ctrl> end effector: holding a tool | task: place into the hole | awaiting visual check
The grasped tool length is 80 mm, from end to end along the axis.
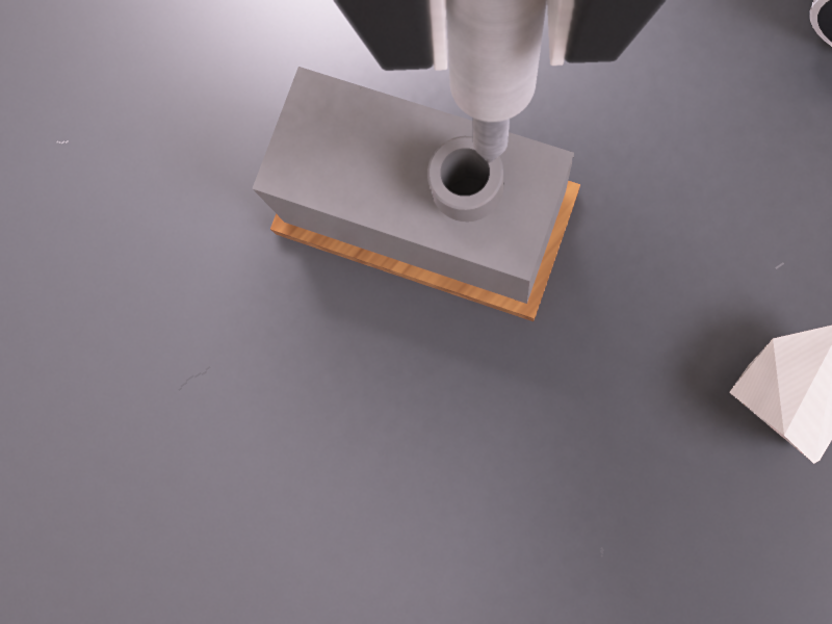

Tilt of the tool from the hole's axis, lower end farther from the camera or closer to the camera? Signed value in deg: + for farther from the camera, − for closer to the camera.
-5
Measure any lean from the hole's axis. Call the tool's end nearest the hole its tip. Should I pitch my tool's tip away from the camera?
Yes.
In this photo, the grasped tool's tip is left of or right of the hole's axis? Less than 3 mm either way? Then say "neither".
right
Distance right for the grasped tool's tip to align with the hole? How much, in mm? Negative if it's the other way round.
-4.3
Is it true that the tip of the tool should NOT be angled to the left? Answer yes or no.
yes
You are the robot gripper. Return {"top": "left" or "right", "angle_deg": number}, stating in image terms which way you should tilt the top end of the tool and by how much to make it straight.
{"top": "left", "angle_deg": 2}
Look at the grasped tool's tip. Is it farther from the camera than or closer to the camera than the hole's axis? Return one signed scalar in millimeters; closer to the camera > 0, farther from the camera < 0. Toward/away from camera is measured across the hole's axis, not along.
-0.3
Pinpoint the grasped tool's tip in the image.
[489, 160]
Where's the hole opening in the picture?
[465, 172]
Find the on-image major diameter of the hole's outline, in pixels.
50 px
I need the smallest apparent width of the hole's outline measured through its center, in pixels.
48 px
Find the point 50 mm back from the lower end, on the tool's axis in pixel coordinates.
[495, 6]
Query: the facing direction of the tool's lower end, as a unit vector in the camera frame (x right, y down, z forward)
[0.06, 0.23, 0.97]
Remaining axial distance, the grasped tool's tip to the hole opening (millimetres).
4.0 mm
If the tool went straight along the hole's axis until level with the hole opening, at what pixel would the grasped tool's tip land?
[490, 167]
